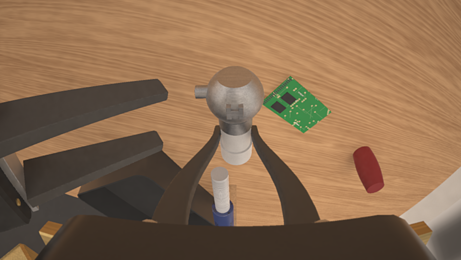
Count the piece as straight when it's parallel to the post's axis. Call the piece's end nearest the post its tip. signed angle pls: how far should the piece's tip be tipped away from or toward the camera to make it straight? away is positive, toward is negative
-7°
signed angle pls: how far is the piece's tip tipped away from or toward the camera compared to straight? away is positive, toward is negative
+7°
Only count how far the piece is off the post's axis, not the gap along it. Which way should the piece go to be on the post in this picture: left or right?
left
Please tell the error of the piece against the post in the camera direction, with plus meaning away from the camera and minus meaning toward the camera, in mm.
+7.3 mm
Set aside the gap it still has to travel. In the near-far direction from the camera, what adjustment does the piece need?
Move it nearer the camera.
